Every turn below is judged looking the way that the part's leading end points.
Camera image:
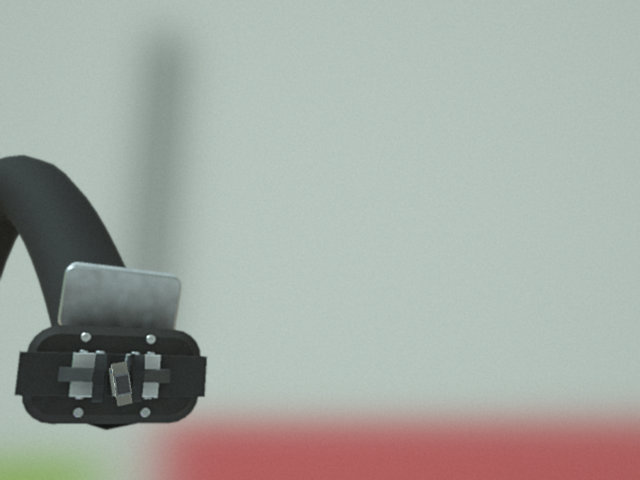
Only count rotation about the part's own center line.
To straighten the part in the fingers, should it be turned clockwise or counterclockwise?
Counterclockwise
